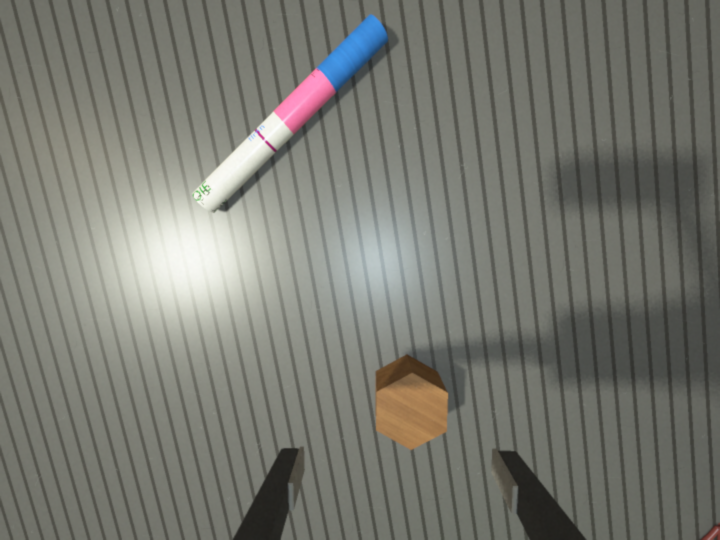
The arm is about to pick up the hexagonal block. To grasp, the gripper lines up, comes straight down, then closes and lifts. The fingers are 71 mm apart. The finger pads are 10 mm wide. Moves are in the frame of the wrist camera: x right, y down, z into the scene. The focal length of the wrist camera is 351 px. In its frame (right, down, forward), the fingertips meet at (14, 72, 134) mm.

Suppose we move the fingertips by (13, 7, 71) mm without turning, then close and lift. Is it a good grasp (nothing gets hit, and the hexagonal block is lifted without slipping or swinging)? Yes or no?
Yes

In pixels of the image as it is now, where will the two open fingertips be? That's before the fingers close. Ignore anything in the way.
(345, 404) and (467, 405)

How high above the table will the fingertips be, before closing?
23 mm
